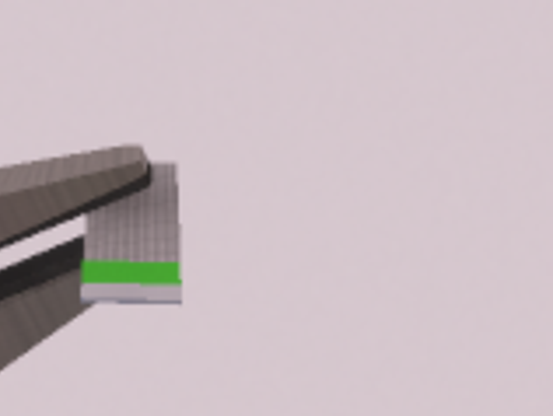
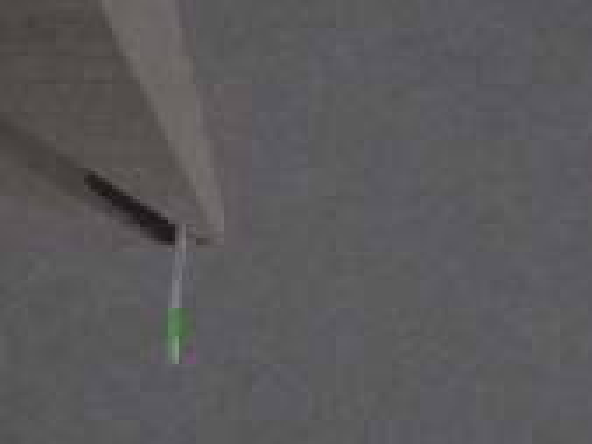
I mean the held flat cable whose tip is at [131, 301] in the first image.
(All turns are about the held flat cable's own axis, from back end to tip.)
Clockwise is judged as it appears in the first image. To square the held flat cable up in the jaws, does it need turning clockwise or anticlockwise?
Anticlockwise
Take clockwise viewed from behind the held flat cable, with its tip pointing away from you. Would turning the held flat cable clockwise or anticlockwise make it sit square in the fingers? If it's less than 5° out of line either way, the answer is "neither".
Clockwise
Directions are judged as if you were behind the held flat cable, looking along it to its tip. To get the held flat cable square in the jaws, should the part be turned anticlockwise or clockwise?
Clockwise
